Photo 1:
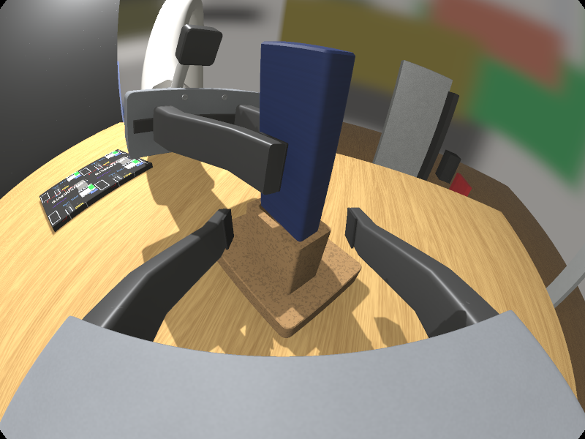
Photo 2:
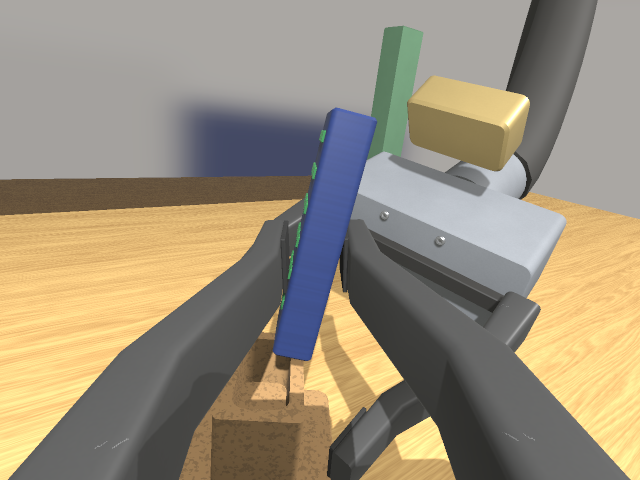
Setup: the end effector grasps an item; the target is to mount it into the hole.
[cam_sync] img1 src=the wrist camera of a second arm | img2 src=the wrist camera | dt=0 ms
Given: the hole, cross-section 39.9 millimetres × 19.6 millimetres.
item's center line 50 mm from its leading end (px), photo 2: (323, 215)
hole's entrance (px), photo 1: (287, 216)
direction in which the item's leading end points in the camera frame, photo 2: [-0.24, 0.93, 0.26]
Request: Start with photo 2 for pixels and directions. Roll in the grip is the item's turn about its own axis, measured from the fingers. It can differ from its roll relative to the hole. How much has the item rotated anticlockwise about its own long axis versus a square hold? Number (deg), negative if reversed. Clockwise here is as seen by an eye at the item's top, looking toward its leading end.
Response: 1
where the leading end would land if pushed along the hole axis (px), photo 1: (286, 230)
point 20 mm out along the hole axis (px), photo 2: (268, 324)
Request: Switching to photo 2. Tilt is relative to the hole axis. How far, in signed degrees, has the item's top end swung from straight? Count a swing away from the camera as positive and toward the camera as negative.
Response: +4°
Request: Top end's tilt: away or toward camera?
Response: away
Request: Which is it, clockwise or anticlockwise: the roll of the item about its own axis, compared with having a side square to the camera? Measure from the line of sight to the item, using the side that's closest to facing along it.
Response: anticlockwise
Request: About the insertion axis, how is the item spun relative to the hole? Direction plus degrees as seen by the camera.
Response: CW 2°
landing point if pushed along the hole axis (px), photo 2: (290, 355)
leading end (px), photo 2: (293, 334)
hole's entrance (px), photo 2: (264, 369)
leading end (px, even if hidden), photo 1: (288, 217)
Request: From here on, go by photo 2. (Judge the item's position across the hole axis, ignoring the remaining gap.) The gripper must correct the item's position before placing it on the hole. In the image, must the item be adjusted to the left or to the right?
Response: To the left
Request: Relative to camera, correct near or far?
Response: Near
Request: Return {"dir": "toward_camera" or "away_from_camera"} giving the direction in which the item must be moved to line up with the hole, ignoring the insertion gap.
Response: {"dir": "toward_camera"}
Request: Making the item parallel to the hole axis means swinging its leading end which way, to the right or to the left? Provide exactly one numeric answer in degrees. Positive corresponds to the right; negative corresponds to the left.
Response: 8
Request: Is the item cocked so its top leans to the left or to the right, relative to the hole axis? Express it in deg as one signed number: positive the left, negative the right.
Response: -8
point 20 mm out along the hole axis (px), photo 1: (291, 189)
